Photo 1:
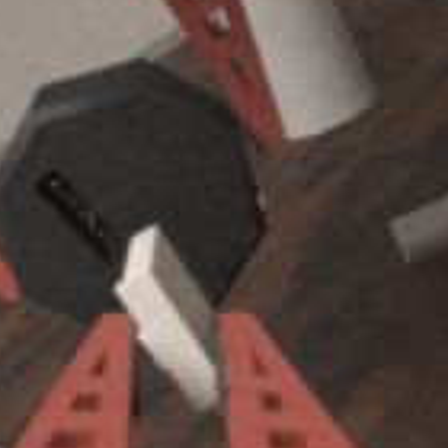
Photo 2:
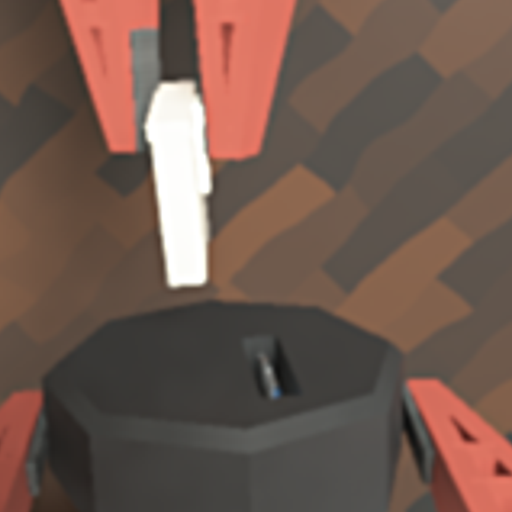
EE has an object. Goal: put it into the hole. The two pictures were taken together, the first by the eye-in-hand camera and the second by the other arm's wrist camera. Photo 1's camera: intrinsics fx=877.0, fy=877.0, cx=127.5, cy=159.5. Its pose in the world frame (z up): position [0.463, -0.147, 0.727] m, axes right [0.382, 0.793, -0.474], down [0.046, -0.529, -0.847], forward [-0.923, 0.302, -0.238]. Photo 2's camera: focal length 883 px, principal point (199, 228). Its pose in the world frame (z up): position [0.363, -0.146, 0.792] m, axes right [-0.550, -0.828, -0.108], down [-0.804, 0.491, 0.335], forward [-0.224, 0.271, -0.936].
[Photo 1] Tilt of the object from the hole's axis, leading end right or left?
Right

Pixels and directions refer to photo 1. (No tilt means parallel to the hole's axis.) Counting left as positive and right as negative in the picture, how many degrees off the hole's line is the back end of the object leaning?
3°

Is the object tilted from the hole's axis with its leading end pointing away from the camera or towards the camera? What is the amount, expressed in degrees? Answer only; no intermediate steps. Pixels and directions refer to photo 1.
9° away

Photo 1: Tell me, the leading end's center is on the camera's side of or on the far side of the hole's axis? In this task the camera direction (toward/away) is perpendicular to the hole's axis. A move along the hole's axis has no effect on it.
Far side

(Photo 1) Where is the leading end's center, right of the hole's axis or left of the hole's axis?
Right

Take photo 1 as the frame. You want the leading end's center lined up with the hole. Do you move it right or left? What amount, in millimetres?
16.9 mm left

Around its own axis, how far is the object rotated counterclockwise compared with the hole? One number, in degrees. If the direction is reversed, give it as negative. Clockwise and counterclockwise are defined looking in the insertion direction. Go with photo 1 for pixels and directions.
-6

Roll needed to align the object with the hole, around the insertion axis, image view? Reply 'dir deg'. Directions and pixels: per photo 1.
ccw 6

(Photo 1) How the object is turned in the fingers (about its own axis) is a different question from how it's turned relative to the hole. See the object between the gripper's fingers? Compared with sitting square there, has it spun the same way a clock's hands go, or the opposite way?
It has spun the opposite way to a clock's hands, by 31°.
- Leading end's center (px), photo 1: (176, 281)
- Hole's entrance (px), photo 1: (82, 218)
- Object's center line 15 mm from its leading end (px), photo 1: (174, 318)
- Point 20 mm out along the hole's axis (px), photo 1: (72, 275)
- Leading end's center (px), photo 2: (189, 254)
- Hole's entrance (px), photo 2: (269, 364)
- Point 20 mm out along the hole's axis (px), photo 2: (265, 220)
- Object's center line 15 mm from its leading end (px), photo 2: (179, 158)
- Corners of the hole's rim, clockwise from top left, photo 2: (240, 338), (276, 335), (303, 394), (261, 398)
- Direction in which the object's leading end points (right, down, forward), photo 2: [0.10, 0.92, 0.38]
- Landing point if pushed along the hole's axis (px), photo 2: (193, 330)
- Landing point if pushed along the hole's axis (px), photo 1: (174, 246)
